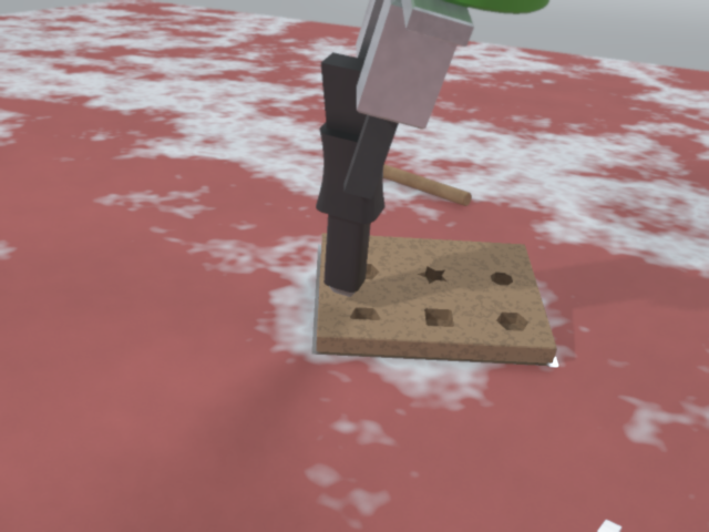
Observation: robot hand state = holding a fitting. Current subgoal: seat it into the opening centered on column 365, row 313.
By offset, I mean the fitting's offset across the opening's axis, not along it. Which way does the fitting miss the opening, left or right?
left
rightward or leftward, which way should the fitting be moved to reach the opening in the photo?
rightward
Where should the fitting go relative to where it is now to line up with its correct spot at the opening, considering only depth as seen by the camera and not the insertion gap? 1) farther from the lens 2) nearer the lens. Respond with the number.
2
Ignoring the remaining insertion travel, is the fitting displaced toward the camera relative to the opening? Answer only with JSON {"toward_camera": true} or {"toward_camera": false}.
{"toward_camera": false}
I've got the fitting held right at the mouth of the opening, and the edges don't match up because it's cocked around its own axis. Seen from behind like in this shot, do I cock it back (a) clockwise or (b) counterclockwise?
b
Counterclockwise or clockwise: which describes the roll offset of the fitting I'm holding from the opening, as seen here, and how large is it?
Clockwise, 22°.
